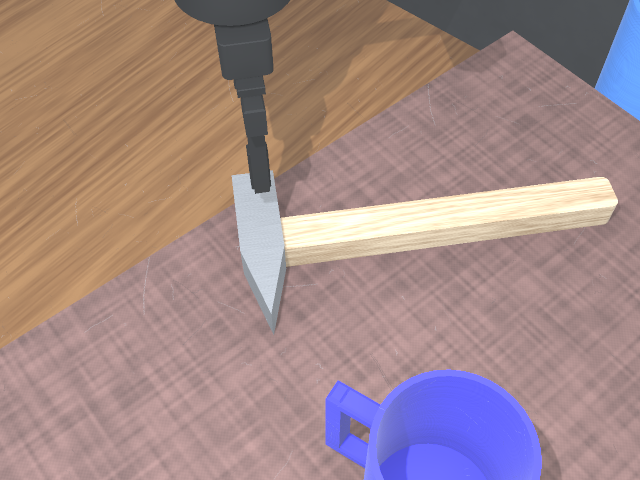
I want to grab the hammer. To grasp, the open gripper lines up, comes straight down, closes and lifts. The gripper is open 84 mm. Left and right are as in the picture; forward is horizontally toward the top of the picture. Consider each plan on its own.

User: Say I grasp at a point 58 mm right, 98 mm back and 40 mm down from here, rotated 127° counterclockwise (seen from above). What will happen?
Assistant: A finger hits the hammer on the way in.

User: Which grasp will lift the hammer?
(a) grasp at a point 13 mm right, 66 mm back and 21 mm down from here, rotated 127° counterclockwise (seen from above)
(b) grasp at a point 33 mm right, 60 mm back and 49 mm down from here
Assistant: (b)

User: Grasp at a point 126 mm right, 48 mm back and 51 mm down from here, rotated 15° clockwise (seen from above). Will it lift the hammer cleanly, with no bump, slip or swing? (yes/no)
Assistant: no

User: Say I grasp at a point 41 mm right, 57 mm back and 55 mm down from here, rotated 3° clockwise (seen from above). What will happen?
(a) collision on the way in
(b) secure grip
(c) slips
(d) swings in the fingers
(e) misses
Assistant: b

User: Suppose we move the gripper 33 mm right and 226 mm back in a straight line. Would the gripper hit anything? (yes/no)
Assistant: no
